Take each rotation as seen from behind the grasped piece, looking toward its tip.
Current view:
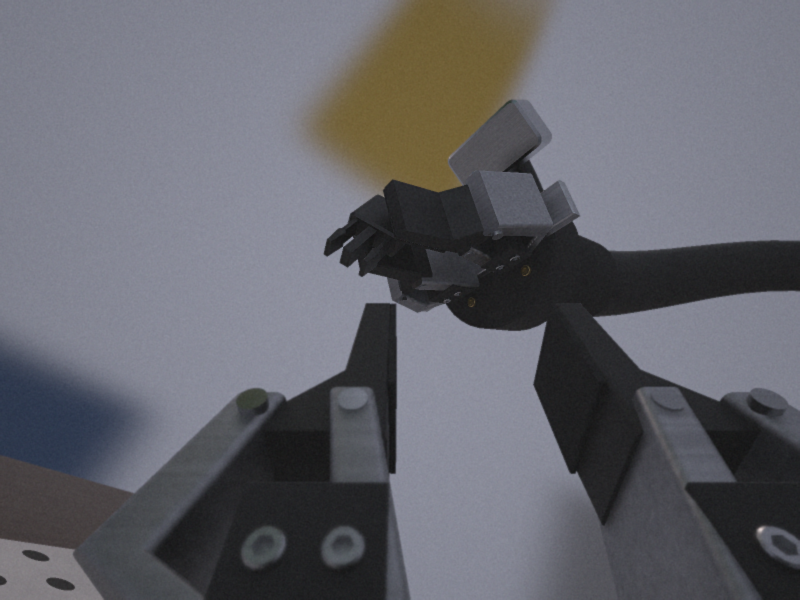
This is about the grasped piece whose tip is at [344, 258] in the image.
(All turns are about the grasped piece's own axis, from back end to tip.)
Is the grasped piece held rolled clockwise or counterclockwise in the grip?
Clockwise
